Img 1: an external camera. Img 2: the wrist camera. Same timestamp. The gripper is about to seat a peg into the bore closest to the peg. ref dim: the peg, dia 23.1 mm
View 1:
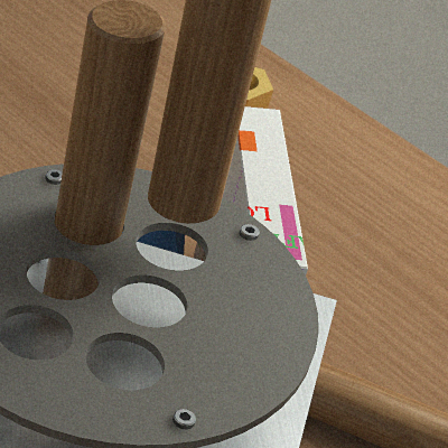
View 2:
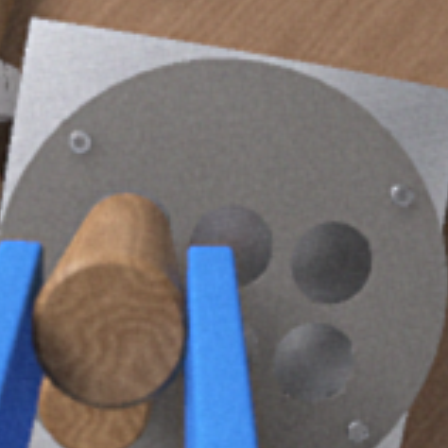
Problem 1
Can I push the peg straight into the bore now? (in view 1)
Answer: Yes. It's lined up and straight, so guide it straight in.
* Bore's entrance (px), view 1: (172, 246)
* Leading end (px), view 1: (183, 202)
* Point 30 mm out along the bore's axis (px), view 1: (189, 175)
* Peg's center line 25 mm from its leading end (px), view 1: (196, 140)
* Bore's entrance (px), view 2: (129, 231)
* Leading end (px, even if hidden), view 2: (126, 237)
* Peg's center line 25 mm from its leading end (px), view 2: (124, 250)
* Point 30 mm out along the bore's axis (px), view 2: (125, 242)
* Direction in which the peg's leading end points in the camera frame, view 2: [-0.04, -0.10, 0.99]
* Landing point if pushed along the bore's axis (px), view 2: (129, 231)
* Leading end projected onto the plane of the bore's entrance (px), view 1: (172, 245)

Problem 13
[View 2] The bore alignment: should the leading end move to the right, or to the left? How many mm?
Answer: Right, 0.1 mm
